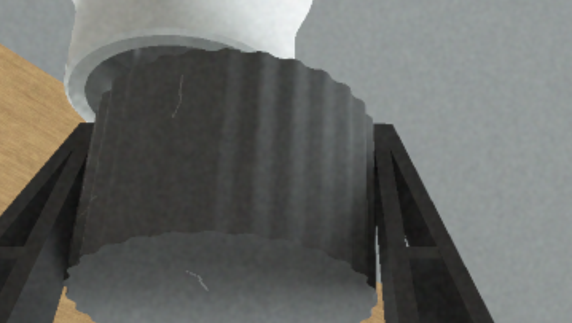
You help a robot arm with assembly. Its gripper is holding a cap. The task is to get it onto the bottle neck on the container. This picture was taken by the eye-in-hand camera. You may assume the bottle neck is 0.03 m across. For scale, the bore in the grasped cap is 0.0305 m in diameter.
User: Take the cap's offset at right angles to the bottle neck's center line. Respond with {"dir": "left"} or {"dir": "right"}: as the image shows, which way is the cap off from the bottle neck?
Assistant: {"dir": "right"}

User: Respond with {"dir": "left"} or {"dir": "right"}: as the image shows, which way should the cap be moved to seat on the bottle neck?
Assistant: {"dir": "left"}

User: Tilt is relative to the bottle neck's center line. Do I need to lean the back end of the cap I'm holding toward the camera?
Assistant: No.

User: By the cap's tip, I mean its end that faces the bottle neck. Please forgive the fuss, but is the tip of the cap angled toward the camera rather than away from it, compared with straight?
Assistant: No

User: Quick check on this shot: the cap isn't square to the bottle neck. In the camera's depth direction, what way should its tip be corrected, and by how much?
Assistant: Toward the camera, 2°
